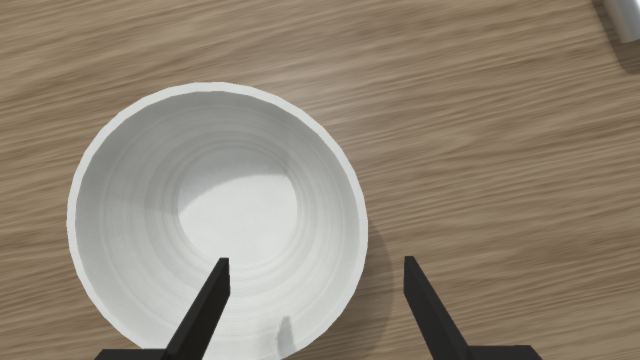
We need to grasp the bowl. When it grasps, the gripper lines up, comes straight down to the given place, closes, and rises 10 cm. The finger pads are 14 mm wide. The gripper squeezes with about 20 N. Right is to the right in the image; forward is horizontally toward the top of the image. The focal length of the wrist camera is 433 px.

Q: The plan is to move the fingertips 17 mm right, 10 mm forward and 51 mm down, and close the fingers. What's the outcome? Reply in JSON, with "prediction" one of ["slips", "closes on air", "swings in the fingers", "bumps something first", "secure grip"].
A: {"prediction": "swings in the fingers"}

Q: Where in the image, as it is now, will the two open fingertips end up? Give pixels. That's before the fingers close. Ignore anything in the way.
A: [287, 209] and [418, 208]

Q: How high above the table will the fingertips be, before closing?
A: 31 mm

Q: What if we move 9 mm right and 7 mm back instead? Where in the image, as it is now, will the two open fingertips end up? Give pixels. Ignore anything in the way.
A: [257, 293] and [428, 292]

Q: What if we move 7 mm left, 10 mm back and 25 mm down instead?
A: [224, 272] and [372, 271]

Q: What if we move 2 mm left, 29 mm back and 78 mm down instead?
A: [255, 267] and [368, 266]
